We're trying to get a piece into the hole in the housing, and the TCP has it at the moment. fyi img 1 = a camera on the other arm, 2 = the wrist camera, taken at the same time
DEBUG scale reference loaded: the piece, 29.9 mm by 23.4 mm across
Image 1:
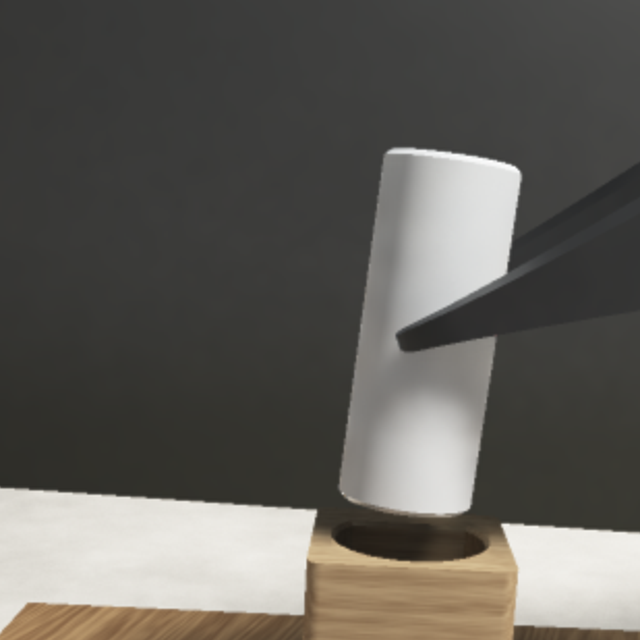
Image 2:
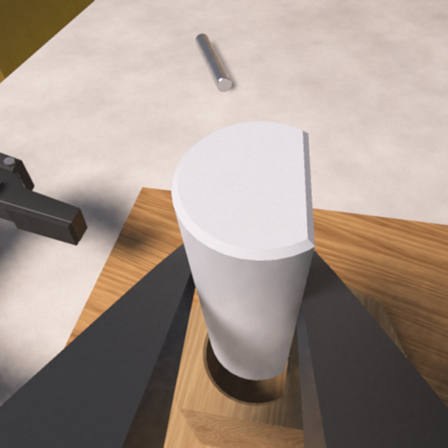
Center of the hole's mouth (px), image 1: [410, 537]
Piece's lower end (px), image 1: [404, 501]
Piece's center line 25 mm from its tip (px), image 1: [419, 391]
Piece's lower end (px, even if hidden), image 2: [257, 332]
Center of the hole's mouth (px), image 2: [257, 348]
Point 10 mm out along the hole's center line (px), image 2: [256, 336]
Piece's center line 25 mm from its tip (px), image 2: [258, 300]
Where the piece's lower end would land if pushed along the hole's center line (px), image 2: [257, 342]
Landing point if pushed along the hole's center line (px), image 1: [401, 536]
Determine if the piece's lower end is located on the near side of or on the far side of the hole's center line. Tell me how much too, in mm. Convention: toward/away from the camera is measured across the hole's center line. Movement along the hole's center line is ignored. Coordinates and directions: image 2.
2.0 mm to the far side
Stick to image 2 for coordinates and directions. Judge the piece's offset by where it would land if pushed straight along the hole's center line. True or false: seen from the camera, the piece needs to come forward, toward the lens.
True
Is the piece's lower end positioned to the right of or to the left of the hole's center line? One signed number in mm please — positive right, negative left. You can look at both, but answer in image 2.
+0.3
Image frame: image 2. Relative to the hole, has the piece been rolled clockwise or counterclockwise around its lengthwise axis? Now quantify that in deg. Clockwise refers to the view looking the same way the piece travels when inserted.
8° counterclockwise
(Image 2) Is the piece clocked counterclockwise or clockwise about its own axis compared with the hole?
Counterclockwise
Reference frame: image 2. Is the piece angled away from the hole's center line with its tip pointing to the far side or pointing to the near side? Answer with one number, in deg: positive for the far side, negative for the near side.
+5
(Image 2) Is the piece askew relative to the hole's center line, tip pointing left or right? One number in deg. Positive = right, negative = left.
-1
